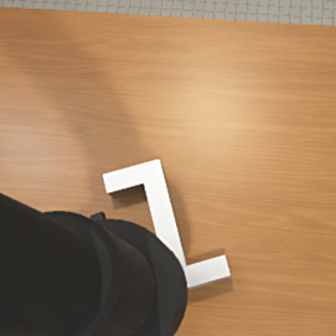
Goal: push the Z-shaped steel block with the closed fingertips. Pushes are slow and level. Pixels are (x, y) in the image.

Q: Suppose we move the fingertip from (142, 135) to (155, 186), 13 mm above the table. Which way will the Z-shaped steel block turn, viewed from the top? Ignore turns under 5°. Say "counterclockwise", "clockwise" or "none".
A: none
